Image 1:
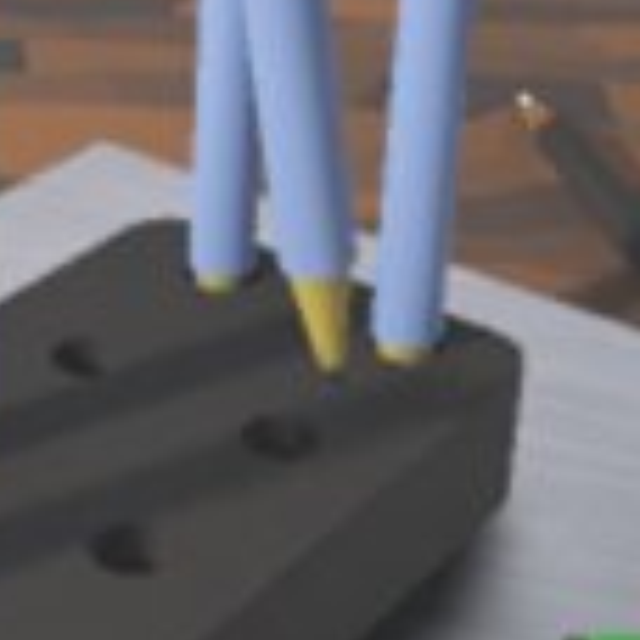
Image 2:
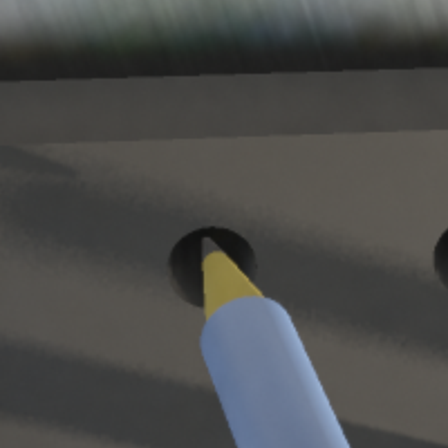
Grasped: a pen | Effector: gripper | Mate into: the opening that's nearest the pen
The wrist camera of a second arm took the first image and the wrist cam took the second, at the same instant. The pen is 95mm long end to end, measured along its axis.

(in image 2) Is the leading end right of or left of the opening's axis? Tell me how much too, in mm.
0 mm

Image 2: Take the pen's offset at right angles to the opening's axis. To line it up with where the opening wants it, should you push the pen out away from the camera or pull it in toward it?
Push out

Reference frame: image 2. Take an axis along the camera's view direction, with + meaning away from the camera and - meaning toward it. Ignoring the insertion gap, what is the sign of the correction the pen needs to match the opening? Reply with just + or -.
+

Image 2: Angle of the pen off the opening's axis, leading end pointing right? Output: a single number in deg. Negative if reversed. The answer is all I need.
-9.7

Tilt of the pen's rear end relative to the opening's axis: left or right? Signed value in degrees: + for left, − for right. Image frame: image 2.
-9.7

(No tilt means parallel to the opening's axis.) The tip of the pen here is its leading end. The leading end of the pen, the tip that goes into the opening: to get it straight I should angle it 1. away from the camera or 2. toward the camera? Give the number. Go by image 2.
1

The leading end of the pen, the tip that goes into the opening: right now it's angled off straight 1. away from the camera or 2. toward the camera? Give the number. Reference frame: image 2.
2
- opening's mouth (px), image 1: (280, 436)
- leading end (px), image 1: (336, 395)
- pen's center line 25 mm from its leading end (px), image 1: (316, 239)
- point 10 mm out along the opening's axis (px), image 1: (284, 374)
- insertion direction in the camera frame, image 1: [-0.04, 0.91, 0.42]
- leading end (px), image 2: (206, 241)
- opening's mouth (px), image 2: (212, 268)
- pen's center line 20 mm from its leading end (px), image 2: (242, 326)
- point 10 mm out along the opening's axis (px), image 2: (214, 303)
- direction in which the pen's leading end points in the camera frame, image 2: [-0.28, -0.40, 0.87]
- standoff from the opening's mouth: 9 mm
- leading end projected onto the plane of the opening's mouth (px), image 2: (204, 209)
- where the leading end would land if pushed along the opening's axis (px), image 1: (331, 454)
